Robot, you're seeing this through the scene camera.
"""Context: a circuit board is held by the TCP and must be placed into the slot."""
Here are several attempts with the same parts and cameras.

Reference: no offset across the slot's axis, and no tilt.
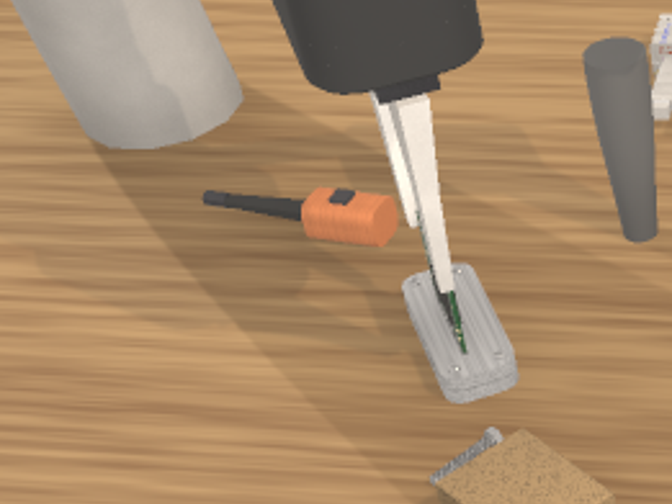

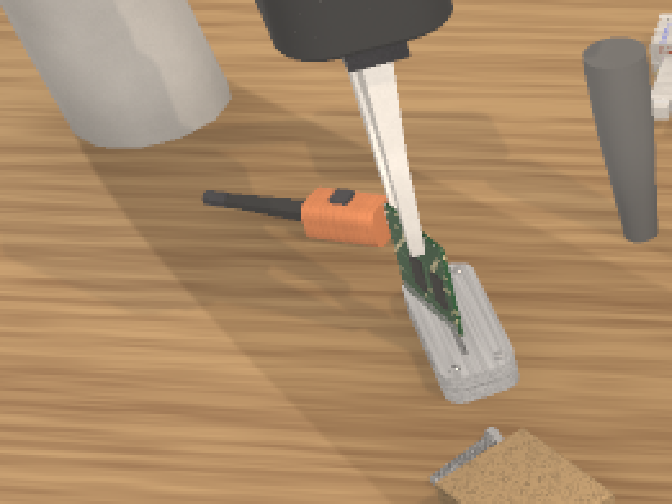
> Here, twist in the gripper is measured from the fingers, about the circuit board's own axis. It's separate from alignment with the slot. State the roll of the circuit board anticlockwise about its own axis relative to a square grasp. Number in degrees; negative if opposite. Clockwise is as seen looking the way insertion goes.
+16
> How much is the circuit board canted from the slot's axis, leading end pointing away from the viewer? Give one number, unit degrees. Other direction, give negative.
0
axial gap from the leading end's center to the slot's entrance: 7.2 mm
